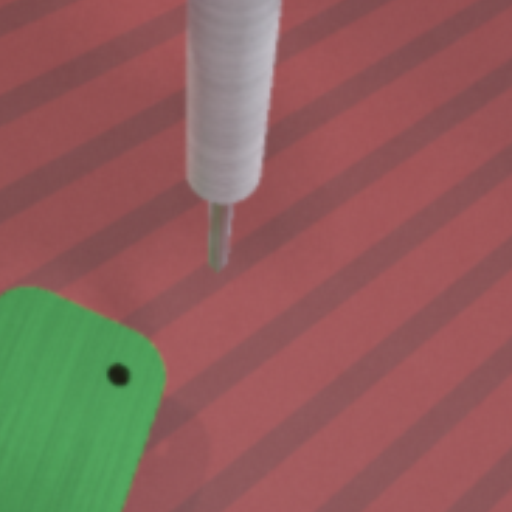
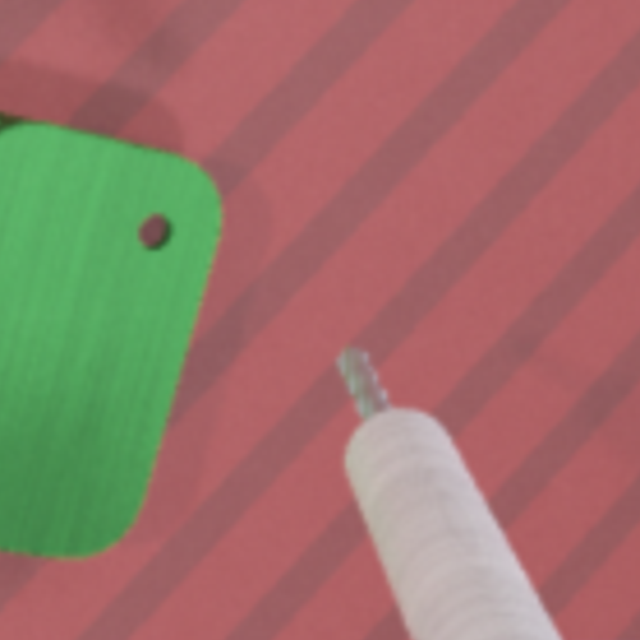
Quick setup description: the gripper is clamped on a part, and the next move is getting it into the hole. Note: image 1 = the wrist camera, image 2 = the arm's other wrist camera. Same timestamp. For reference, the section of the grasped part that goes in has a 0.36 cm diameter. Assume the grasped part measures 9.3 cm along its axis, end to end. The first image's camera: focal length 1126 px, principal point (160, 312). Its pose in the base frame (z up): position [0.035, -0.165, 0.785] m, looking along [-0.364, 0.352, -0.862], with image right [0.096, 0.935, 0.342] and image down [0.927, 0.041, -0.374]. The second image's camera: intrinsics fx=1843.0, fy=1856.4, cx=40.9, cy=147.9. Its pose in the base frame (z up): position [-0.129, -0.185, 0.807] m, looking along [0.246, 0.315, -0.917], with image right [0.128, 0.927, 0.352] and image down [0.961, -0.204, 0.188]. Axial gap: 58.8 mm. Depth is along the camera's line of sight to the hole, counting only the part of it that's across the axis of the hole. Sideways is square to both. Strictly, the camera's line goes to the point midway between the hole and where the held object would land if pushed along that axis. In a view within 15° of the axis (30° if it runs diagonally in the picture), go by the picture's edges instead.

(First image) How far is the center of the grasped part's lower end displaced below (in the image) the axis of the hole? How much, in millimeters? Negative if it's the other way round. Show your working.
Tip at (217, 272), hole at (118, 375)
Gap along the axis ≈ 58.8 mm
Pushed straight in, it lands at (116, 377)
Its miss has a component of 2.9 px toward the bottom of the picture
Scale that way ≈ 4.16 px/mm
Offset = 2.9 / 4.16 = 0.7 mm
Answer: +0.7

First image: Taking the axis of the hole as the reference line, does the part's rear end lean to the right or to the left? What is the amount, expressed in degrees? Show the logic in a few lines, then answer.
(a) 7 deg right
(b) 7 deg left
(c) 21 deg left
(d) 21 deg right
Tip at (217, 272)
50 mm back along its center line: (226, 120)
If it were straight, that would be at (352, 129)
The difference has a component of 118.0 px to the left
At about 6.55 px/mm, that's 118.0 / 6.55 = 18.0 mm
Its rear end leans asin(18.0 / 50) = 21° that way, so its tip points to the right
Answer: c
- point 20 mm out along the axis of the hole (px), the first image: (148, 344)
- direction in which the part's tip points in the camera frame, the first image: [0.02, 0.39, 0.92]
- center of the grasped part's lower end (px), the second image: (346, 347)
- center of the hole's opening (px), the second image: (155, 232)
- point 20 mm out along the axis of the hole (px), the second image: (212, 264)
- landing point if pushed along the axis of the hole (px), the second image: (152, 236)
